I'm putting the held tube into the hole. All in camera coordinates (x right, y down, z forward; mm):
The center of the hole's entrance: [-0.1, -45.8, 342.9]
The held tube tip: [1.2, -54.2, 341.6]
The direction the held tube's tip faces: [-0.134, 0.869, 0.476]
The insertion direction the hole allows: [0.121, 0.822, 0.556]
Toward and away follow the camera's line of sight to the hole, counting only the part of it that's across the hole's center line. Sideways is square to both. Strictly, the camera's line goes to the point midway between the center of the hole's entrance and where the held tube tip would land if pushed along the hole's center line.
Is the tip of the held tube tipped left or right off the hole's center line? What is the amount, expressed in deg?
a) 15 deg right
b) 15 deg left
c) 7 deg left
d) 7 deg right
b

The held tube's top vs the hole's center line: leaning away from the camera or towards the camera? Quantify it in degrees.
away, 5 deg

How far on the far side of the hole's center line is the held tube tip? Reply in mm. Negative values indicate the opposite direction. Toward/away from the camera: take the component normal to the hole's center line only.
3.5

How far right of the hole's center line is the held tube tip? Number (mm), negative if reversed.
2.5
